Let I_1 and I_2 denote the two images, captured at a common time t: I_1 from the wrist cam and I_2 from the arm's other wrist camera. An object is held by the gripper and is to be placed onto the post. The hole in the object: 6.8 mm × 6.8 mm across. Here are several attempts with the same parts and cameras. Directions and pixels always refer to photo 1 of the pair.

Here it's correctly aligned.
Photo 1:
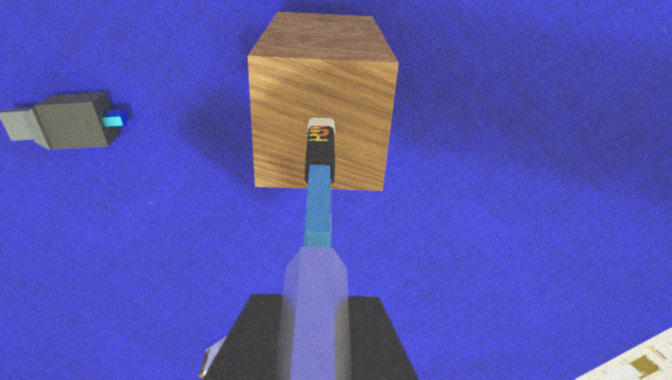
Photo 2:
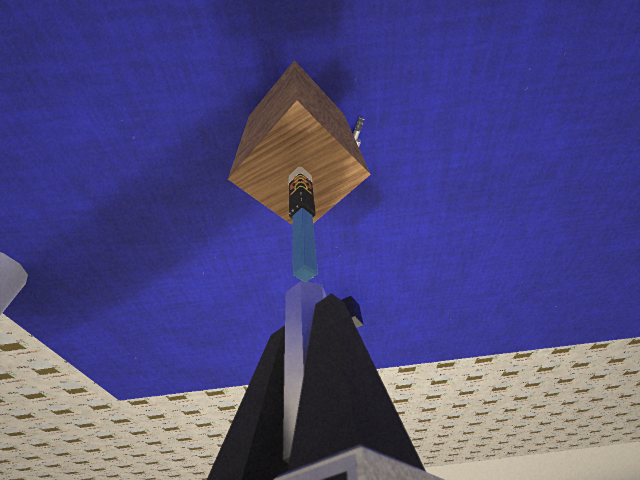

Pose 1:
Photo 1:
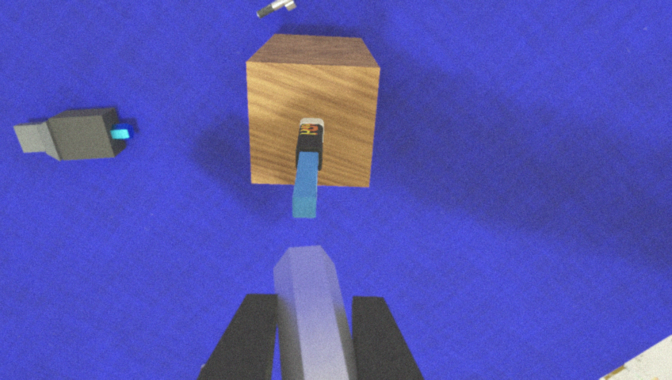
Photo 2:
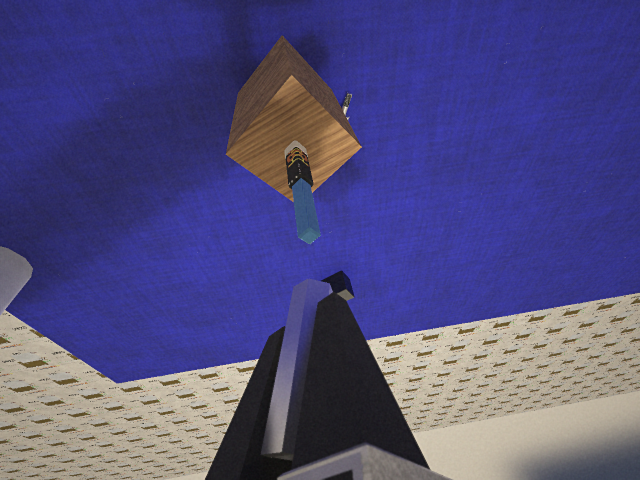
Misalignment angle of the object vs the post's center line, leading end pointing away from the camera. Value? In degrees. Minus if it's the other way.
-9
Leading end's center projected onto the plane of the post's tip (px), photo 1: (308, 211)
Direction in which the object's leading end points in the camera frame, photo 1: [-0.17, -0.58, 0.80]

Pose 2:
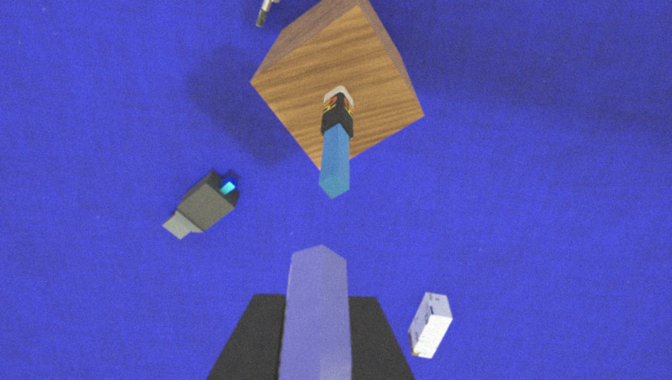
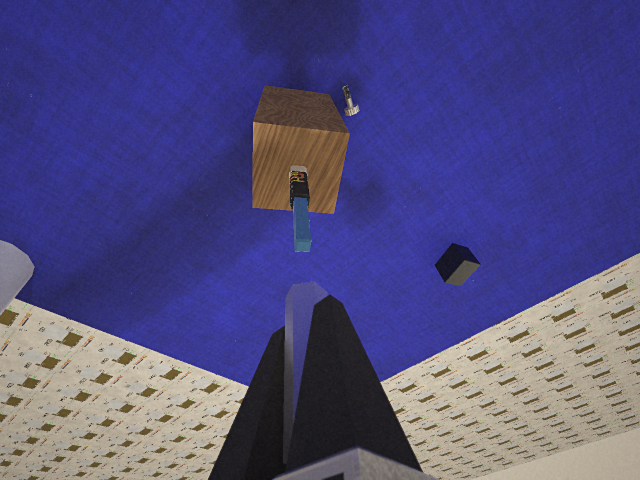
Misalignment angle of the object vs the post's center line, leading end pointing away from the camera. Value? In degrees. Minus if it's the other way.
1
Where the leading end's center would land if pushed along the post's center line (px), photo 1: (323, 195)
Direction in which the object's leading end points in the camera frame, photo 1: [-0.02, -0.51, 0.86]

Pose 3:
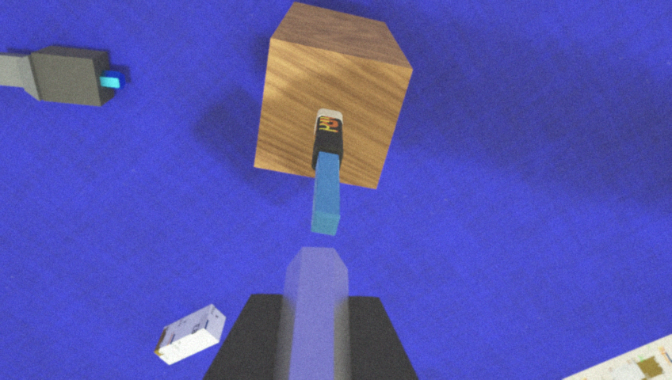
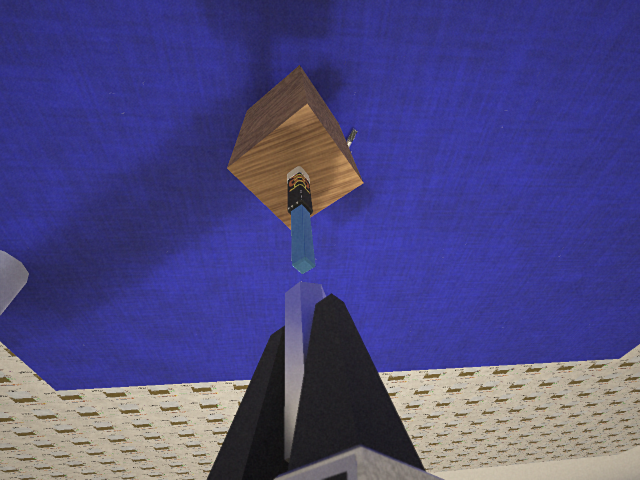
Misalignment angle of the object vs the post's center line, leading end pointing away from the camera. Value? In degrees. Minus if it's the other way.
0
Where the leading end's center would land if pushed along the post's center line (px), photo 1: (319, 229)
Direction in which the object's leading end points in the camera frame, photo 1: [0.00, -0.51, 0.86]

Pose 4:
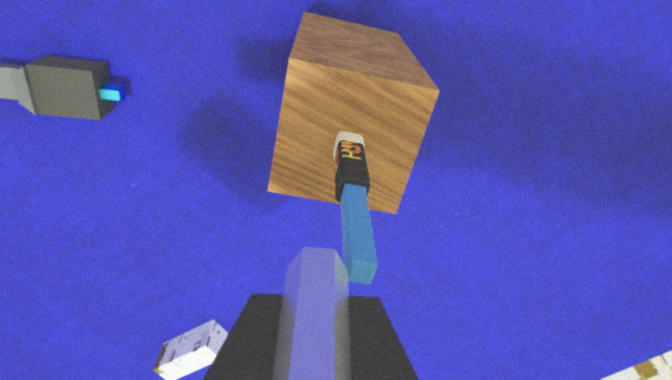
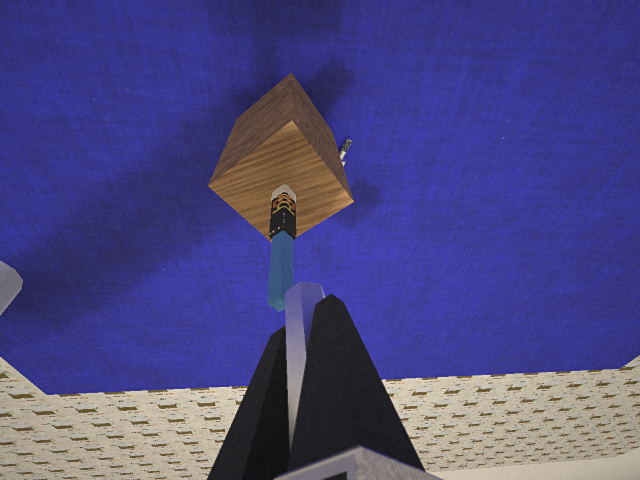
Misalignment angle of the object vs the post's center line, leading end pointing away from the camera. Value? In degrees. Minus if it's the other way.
2
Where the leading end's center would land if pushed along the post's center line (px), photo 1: (317, 266)
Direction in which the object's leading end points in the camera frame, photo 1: [0.00, -0.48, 0.88]
